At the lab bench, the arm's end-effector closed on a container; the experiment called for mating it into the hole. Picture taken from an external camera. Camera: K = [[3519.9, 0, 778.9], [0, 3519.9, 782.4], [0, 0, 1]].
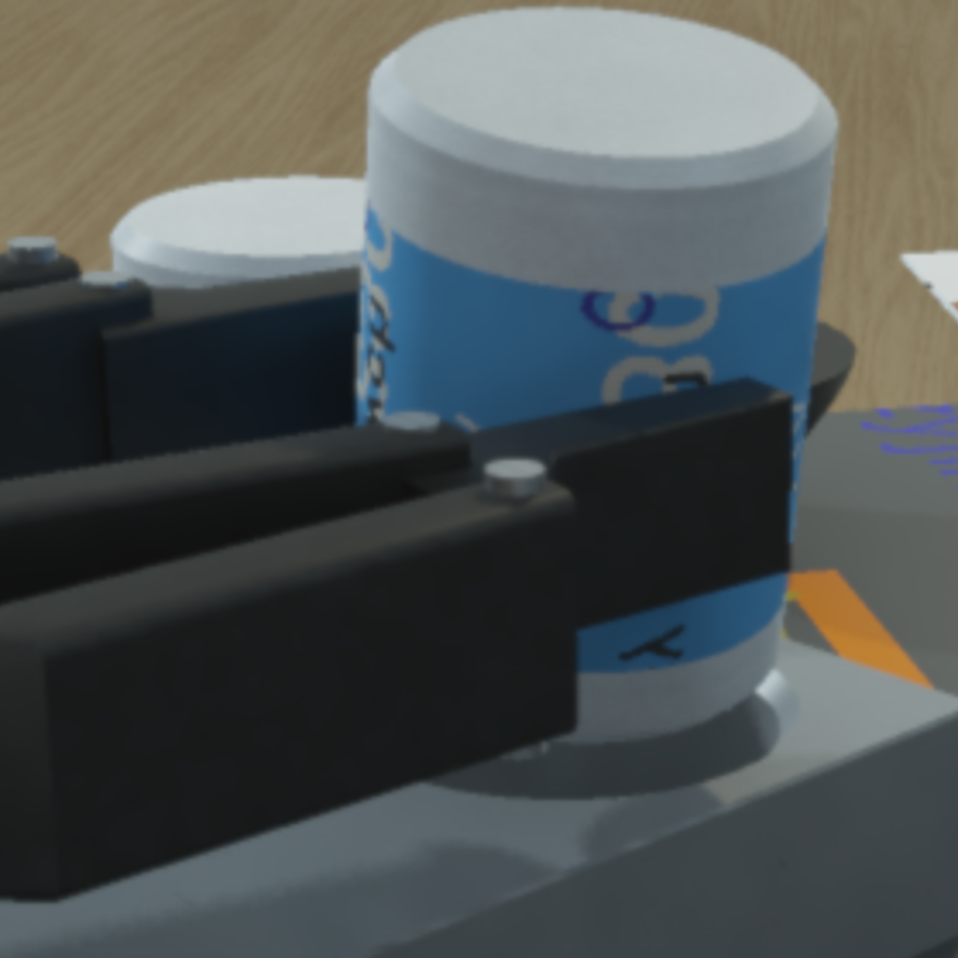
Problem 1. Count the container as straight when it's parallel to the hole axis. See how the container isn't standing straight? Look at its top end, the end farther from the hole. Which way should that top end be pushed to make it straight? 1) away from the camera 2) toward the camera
1
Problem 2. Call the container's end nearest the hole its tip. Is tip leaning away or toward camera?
away
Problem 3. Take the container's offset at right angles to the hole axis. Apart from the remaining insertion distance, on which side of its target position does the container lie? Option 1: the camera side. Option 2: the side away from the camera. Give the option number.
1
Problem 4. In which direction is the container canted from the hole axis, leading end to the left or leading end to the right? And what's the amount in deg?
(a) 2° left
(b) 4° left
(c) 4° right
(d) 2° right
b
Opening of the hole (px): (568, 707)
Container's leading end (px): (564, 644)
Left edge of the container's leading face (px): (370, 633)
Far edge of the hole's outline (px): (567, 632)
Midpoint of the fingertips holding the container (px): (605, 404)
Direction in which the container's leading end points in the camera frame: [-0.10, 0.86, 0.51]
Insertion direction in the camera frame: [-0.01, 0.92, 0.39]
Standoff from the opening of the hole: 11.2 mm
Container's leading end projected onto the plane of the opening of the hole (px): (565, 753)
